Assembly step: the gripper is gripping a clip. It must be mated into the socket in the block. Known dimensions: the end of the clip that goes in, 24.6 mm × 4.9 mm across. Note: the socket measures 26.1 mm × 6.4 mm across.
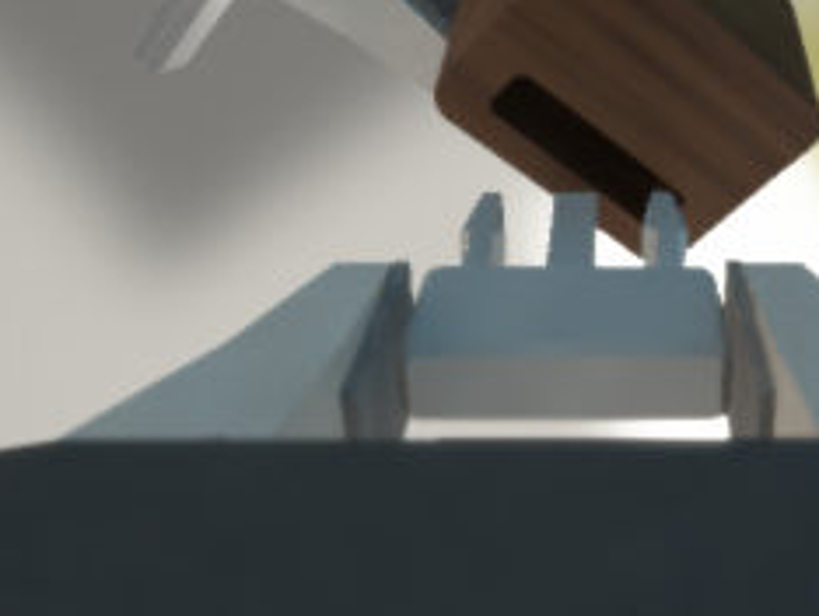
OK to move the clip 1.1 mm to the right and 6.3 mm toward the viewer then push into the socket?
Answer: Not yet. Swing the clip's back end 14.6° away from the viewer, pivoting on its leading end. Twist it 42.1° clockwise, as seen from its back end. Then make that move, and push it straight in.

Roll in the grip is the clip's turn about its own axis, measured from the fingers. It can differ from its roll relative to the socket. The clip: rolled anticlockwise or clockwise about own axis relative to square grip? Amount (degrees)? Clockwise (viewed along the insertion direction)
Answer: 0.0°

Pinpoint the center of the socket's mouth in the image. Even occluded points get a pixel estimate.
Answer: [589, 154]

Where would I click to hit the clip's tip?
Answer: [576, 211]

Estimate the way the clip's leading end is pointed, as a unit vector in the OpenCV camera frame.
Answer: [-0.02, -0.51, 0.86]

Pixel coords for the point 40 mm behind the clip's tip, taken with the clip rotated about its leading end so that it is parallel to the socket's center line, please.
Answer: [560, 460]

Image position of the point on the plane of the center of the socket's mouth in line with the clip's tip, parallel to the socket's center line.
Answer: [577, 198]

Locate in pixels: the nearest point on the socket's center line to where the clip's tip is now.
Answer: [589, 166]

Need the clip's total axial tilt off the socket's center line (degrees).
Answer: 14.6°
